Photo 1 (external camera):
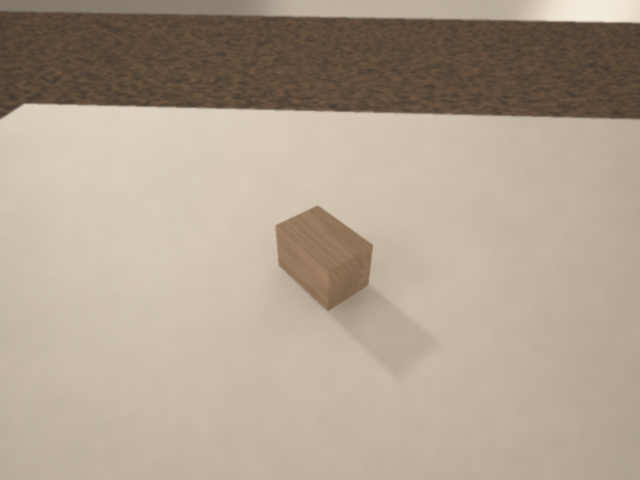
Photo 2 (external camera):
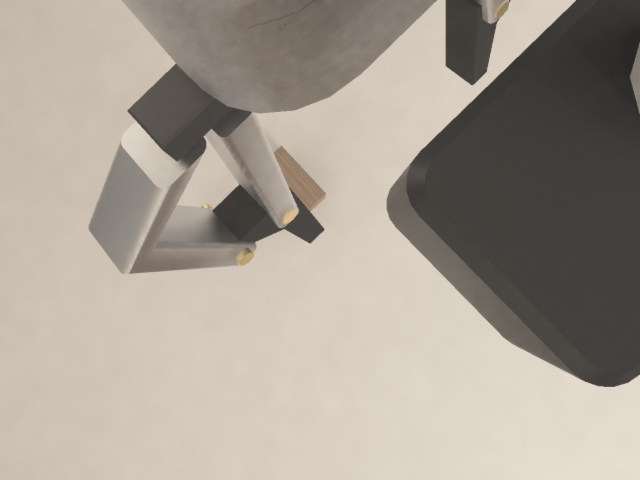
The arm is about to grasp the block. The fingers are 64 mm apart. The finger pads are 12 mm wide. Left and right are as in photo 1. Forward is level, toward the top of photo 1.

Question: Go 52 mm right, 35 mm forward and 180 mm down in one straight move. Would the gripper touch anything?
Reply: Yes.
